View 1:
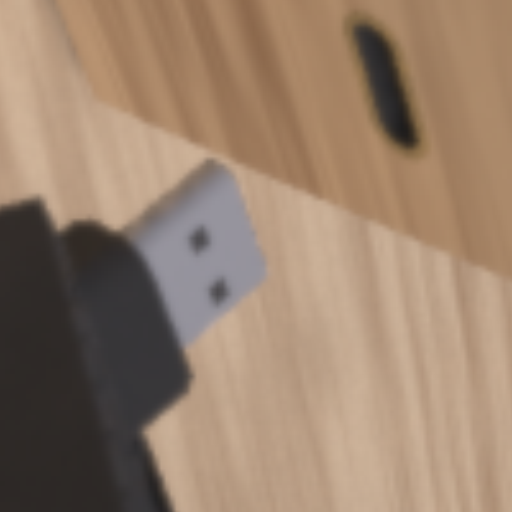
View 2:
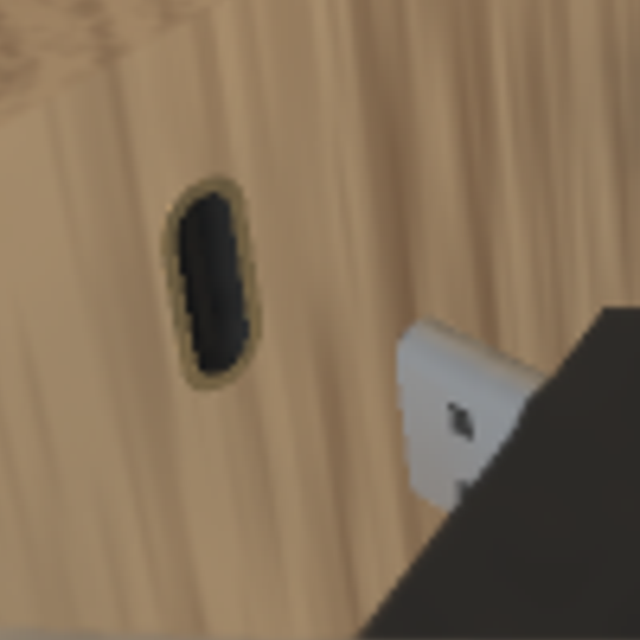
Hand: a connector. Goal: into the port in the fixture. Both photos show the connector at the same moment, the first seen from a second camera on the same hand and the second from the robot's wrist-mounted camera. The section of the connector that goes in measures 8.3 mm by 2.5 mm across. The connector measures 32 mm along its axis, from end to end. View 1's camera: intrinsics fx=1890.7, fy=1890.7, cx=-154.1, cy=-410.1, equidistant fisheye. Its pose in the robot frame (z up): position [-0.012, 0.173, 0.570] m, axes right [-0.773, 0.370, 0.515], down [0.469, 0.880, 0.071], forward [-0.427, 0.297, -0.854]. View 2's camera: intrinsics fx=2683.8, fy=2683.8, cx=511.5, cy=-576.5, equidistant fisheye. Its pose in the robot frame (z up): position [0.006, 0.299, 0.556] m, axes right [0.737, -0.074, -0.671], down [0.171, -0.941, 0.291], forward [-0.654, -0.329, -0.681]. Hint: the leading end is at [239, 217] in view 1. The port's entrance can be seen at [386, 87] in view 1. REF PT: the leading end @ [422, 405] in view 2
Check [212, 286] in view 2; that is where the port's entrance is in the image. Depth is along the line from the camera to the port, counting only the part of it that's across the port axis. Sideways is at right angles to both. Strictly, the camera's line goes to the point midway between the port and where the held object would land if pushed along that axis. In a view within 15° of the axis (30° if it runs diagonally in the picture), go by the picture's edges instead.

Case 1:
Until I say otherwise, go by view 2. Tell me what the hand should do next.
It's lined up and straight, so push it straight in.
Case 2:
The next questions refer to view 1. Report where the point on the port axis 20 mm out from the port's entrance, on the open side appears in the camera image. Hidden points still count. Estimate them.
[116, 322]
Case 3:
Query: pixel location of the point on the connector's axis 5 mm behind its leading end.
[168, 277]
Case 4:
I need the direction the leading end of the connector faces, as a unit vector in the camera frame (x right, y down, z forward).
[0.78, -0.46, 0.43]
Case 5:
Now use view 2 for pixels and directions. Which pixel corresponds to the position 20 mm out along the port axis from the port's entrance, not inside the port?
[599, 500]
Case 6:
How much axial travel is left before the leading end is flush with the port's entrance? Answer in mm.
11.4 mm
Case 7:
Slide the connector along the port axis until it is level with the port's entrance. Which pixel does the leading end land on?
[212, 286]
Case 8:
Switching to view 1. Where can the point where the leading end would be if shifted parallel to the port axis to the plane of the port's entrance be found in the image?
[386, 86]
